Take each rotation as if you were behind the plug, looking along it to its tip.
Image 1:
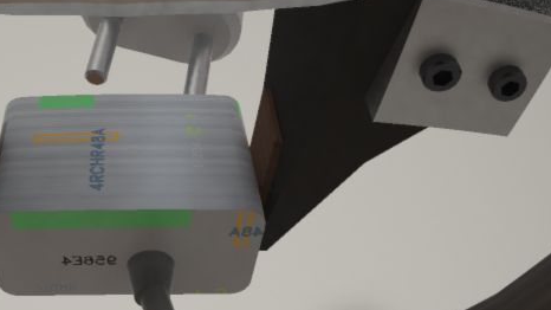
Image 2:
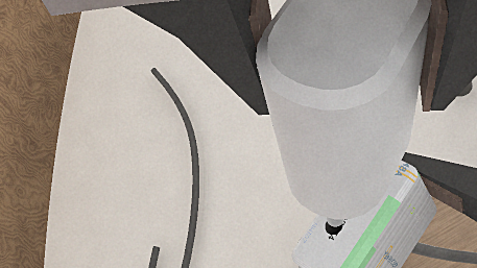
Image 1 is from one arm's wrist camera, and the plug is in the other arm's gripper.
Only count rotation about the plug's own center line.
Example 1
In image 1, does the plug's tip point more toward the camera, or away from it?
toward
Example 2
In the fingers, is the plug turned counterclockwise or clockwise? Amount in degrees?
clockwise, 26 deg
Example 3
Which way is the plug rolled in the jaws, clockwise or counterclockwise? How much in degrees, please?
clockwise, 26 deg
